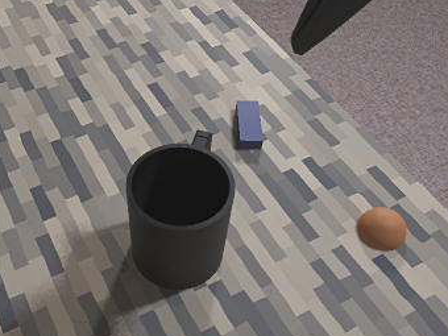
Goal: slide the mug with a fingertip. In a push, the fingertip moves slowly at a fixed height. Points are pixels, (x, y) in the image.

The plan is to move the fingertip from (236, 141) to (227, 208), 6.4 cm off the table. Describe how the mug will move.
It slides, and turns clockwise by about 15° (seen from above).
